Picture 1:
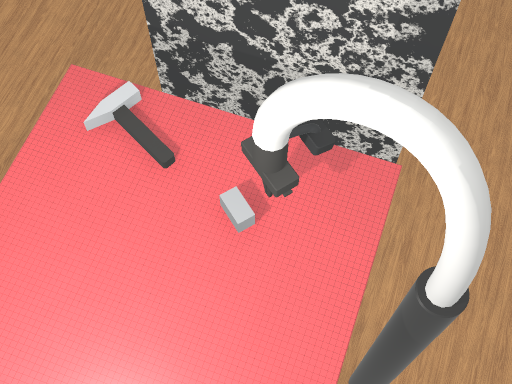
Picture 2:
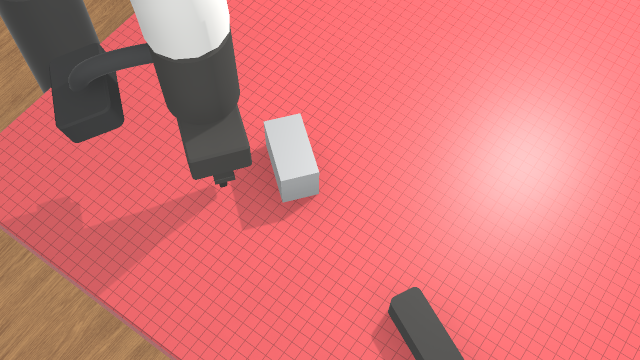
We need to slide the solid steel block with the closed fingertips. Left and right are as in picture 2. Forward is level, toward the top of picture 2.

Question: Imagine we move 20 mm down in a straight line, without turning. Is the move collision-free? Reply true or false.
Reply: false
